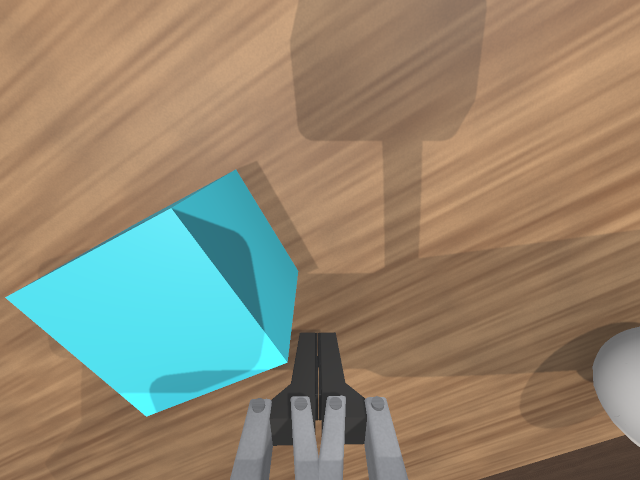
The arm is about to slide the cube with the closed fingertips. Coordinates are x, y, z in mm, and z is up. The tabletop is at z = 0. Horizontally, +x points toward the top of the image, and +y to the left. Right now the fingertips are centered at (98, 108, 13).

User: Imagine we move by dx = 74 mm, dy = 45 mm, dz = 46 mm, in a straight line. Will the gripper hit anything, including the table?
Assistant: Yes

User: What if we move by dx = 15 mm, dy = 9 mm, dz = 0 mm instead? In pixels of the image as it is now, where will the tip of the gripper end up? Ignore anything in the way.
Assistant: (298, 320)

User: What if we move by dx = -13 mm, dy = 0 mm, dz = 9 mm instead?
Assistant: (318, 379)

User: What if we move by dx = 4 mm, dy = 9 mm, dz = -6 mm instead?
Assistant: (300, 330)

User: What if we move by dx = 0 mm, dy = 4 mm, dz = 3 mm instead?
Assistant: (309, 348)
